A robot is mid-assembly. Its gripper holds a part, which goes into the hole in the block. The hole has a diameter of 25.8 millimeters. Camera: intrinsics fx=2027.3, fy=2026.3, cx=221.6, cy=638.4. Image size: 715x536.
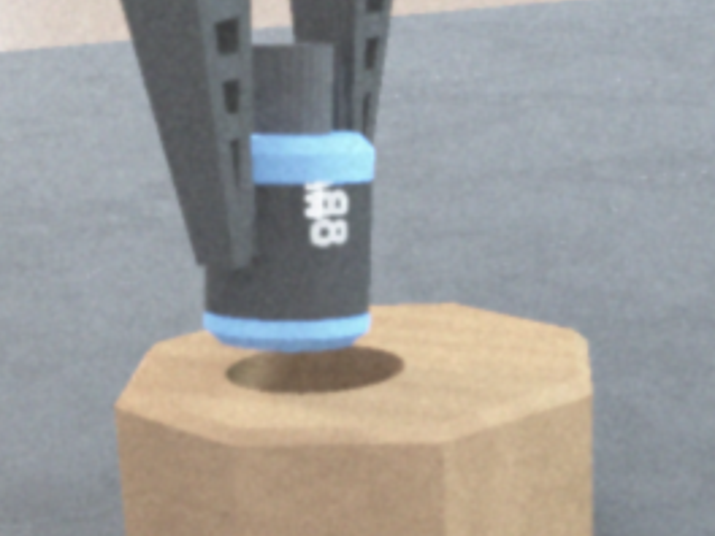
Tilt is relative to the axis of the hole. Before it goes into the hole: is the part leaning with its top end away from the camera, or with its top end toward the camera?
away

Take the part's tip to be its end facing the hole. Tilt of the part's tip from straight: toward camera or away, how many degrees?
Toward, 6°

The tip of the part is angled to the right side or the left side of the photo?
It is angled to the left side.

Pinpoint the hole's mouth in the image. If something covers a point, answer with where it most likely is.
(315, 368)

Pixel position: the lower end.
(286, 340)

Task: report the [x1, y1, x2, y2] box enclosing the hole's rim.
[226, 344, 405, 394]

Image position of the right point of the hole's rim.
(405, 363)

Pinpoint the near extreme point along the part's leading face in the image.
(287, 351)

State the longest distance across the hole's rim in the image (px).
180 px

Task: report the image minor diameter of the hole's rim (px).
49 px

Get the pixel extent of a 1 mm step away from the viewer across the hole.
1.9

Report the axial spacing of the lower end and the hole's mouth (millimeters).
4.1 mm

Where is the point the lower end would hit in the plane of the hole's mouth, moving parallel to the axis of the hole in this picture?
(288, 368)
